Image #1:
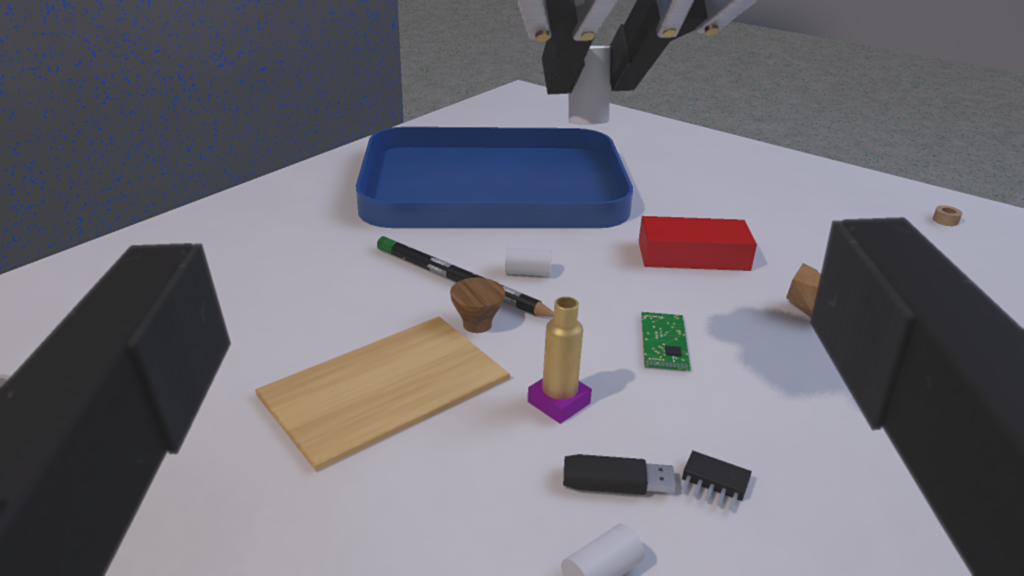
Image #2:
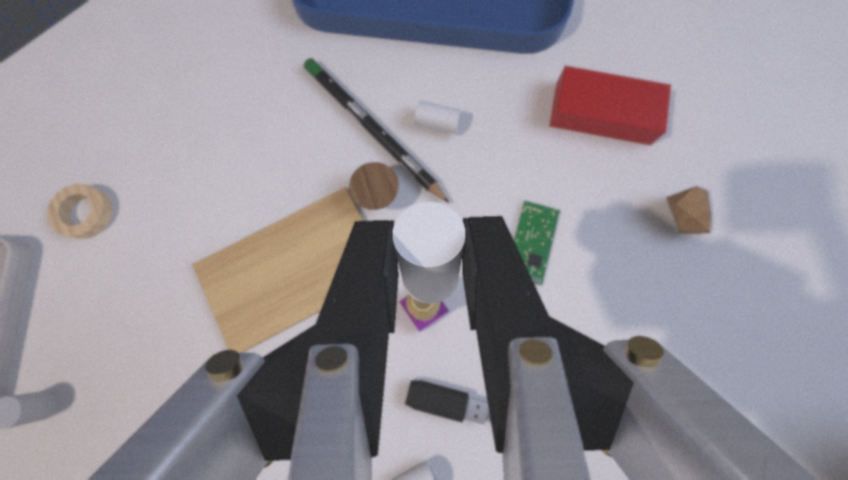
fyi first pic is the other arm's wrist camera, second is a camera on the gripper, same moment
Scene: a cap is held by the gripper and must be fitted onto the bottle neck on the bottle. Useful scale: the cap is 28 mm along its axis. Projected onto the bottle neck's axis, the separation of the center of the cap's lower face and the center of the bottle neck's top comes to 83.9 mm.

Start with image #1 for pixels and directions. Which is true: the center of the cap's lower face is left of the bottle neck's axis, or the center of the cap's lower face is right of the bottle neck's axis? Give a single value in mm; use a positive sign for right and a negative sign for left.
3.1
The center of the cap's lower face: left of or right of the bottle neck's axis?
Right
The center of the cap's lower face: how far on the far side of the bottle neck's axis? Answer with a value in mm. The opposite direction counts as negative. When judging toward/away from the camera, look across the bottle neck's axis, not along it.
1.5
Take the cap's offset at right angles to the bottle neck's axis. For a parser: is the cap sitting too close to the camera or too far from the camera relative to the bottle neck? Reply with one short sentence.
It is too far from the camera.
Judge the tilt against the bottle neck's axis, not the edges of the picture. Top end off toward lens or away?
away
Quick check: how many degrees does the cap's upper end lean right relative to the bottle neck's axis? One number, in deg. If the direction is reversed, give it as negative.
-4.3
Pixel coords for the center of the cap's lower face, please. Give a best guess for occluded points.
(588, 121)
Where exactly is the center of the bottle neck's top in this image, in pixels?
(566, 302)
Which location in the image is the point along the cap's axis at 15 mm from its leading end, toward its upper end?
(589, 82)
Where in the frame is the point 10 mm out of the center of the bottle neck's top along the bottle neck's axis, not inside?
(568, 283)
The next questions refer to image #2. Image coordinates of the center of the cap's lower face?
(430, 276)
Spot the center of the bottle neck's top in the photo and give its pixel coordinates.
(422, 300)
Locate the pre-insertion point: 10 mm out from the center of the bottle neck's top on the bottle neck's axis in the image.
(422, 298)
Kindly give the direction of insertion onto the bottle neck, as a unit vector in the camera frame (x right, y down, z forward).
[0.01, 0.19, 0.98]
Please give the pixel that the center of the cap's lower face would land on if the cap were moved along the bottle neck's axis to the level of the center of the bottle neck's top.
(429, 299)
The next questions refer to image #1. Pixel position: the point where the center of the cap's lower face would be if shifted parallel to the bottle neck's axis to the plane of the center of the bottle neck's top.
(573, 301)
